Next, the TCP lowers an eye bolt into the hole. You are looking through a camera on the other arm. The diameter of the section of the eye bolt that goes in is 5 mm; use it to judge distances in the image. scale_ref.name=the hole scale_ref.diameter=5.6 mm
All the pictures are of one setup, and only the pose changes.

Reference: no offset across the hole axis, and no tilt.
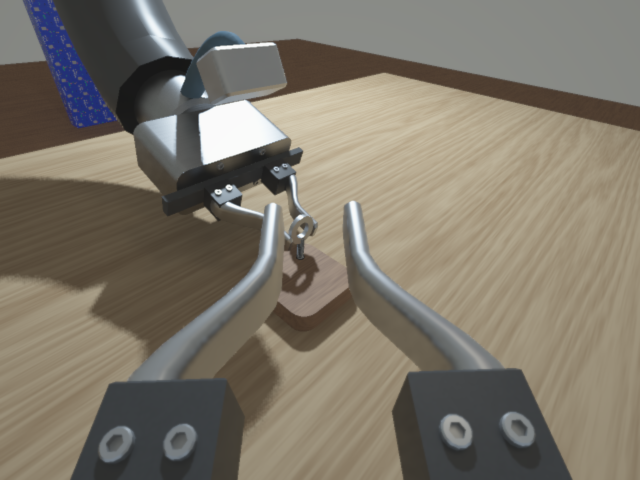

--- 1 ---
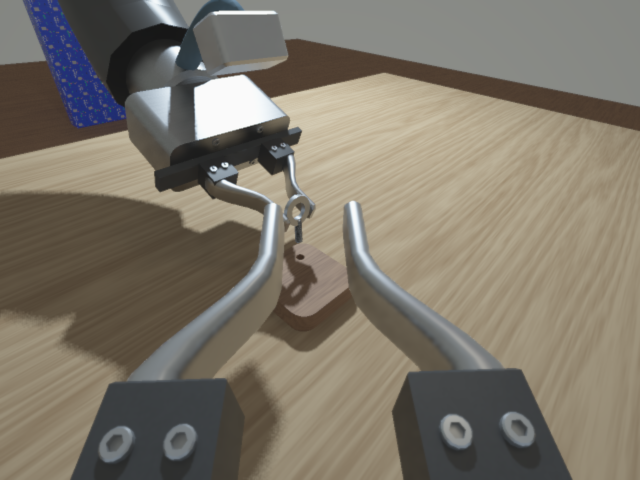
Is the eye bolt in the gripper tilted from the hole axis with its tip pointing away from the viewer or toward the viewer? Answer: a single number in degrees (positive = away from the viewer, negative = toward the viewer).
-4
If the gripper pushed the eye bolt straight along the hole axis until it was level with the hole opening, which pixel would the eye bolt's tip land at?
(298, 255)
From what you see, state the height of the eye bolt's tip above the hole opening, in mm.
12

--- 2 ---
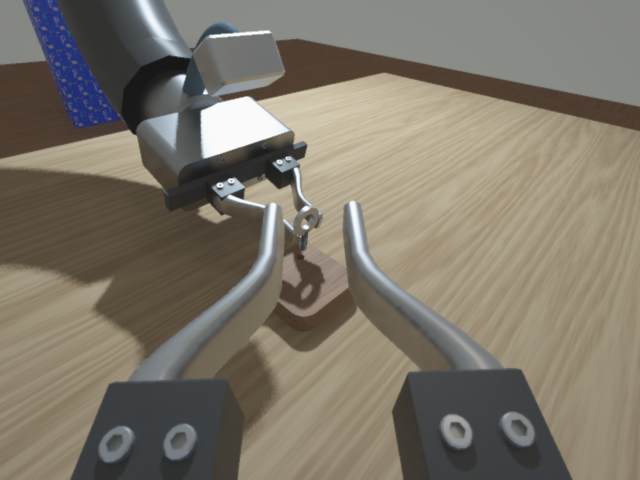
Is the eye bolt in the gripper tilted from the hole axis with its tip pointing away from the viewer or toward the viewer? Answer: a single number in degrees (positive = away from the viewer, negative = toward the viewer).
2
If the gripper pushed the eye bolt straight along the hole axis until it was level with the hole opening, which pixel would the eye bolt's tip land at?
(302, 258)
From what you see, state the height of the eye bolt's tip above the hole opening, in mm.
8

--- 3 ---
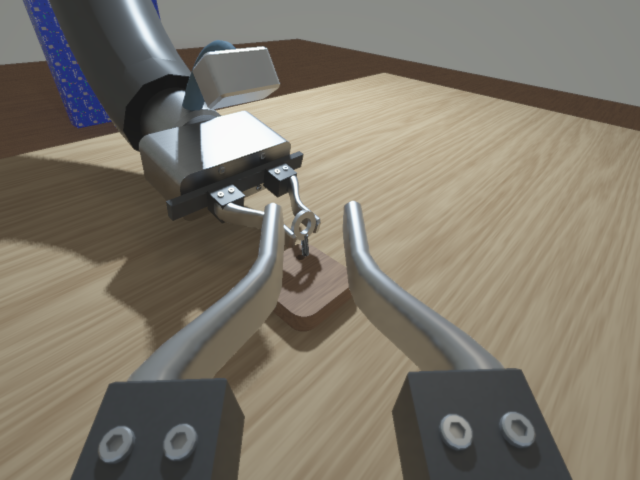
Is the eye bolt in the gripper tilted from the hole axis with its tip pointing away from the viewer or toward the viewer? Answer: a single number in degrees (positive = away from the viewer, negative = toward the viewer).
-4
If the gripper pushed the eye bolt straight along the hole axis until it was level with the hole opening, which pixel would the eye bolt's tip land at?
(305, 256)
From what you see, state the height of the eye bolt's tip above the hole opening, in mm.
2

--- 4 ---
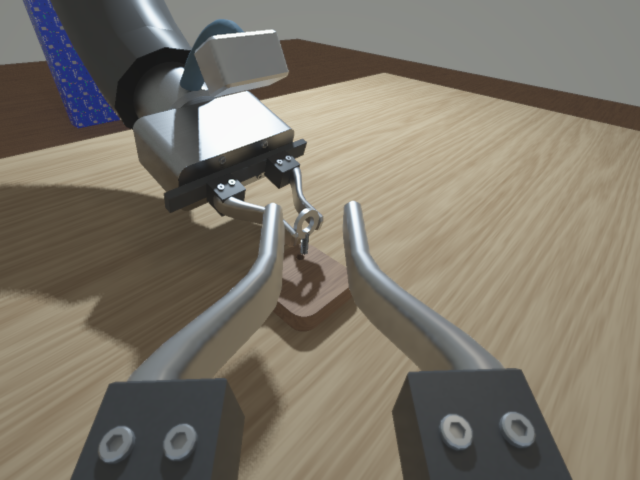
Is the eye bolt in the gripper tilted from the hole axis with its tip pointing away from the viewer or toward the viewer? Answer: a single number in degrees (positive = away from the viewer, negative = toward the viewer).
-2
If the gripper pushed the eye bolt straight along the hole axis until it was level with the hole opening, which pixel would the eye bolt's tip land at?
(303, 259)
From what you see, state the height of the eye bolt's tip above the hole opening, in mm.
6

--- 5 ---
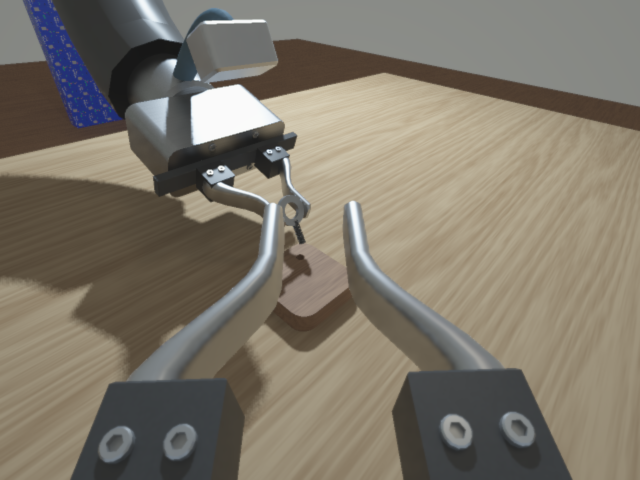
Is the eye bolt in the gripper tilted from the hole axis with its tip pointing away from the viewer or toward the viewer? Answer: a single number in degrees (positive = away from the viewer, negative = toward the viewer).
-20
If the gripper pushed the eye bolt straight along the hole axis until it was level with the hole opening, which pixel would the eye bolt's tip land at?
(302, 256)
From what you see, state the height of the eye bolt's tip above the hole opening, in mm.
11

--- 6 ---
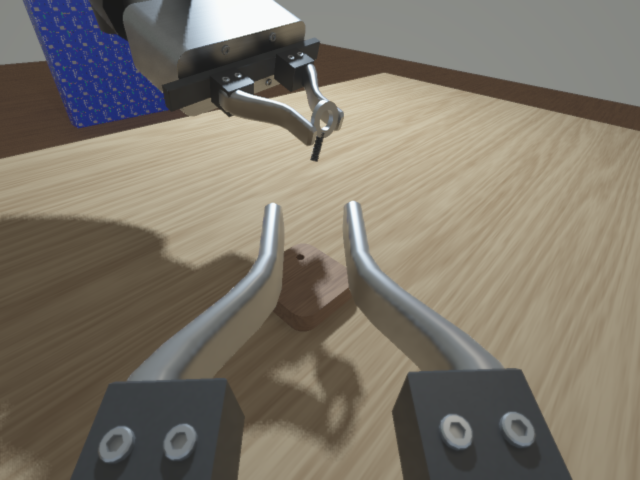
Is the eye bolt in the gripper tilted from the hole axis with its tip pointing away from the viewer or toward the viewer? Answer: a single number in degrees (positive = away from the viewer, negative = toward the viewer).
-14
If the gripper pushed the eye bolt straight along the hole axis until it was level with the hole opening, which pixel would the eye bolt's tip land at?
(309, 250)
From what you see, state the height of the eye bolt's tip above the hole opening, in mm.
66

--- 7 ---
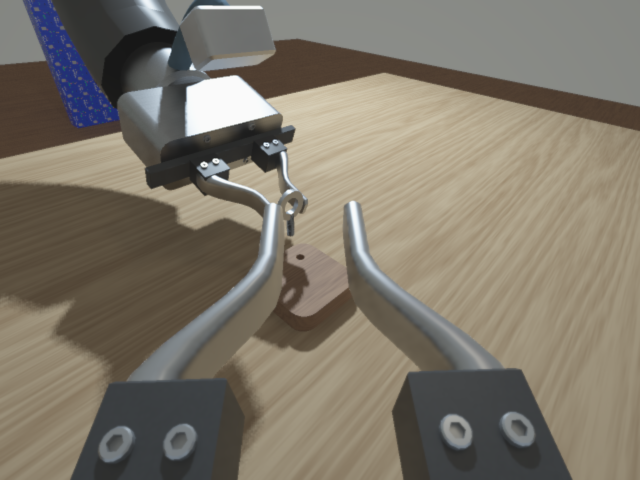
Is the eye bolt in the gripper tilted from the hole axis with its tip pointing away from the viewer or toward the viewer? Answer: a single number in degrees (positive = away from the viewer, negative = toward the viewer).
1
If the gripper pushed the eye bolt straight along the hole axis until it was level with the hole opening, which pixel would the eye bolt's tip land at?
(290, 253)
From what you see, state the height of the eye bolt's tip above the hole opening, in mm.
16
